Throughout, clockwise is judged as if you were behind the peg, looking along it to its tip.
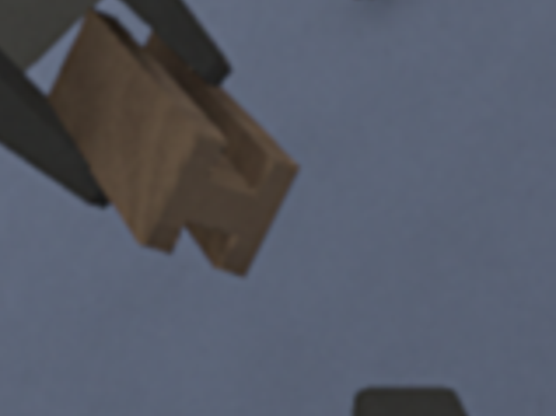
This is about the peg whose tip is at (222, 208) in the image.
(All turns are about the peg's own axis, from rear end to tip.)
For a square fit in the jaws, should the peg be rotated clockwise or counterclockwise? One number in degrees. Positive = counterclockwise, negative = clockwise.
18
